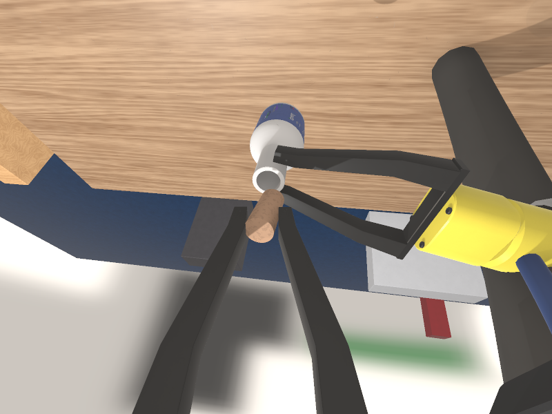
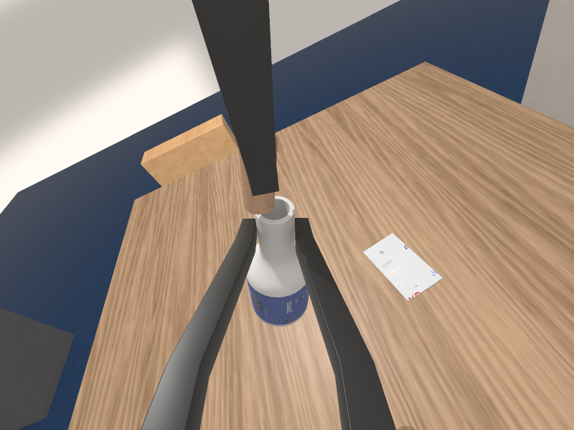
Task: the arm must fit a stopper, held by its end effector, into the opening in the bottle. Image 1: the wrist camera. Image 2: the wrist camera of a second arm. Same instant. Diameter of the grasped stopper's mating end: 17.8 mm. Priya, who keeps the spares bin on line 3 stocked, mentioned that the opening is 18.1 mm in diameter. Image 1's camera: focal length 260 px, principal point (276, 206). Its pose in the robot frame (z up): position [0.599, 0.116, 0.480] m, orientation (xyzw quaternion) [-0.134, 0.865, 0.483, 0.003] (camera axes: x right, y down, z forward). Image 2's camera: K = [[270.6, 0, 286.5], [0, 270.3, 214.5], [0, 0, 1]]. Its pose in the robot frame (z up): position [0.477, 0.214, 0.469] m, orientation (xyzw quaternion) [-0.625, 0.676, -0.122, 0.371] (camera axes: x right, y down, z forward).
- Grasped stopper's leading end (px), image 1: (272, 199)
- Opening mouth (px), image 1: (268, 181)
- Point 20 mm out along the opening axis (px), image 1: (264, 196)
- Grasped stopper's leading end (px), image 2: (259, 205)
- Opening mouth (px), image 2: (274, 208)
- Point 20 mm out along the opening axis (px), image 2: (273, 182)
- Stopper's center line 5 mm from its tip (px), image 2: (258, 197)
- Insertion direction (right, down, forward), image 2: [0.01, 0.70, 0.72]
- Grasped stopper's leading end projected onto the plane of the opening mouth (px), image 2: (260, 216)
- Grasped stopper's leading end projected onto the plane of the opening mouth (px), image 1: (274, 192)
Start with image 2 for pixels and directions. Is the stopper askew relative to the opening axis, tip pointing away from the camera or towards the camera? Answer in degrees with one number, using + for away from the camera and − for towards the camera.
-7
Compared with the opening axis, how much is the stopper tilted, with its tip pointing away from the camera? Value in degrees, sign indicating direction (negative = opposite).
-7
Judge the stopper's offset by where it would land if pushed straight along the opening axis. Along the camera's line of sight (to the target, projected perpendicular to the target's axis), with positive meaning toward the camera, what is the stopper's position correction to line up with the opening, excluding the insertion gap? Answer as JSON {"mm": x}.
{"mm": -5.2}
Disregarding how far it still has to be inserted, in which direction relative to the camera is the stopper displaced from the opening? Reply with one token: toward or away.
toward
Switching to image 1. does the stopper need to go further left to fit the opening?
yes
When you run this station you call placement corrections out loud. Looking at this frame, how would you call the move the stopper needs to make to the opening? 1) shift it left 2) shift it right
1
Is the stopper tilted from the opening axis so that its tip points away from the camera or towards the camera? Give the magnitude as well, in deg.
3 deg away
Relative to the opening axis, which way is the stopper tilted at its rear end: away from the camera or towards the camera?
Towards
